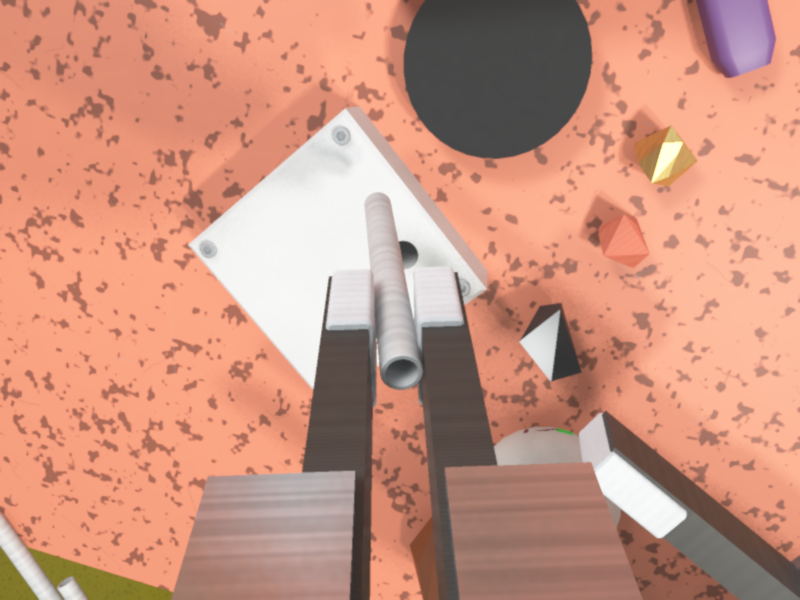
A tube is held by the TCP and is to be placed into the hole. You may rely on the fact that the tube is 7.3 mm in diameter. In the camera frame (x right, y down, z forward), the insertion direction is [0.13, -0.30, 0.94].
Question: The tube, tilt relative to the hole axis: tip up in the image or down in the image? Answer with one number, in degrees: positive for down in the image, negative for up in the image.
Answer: -11
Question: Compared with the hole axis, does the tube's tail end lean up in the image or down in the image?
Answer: down
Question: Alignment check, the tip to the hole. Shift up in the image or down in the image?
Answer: down
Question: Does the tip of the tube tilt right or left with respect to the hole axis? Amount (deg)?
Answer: 12° left
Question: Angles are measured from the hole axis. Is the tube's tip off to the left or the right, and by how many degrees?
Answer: The left, 12°
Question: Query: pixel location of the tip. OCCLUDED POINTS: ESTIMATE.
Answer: (377, 204)
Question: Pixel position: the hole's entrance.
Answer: (403, 255)
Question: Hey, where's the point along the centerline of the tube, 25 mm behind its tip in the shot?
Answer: (383, 243)
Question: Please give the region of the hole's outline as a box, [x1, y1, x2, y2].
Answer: [389, 240, 418, 269]
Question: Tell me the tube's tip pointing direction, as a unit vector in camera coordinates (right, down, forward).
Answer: [-0.08, -0.49, 0.87]
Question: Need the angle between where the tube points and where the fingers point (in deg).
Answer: 4
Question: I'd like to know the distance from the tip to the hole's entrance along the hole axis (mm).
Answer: 24.8
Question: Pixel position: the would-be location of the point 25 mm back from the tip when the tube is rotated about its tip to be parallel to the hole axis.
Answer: (359, 223)
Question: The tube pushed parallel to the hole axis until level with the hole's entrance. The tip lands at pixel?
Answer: (391, 190)
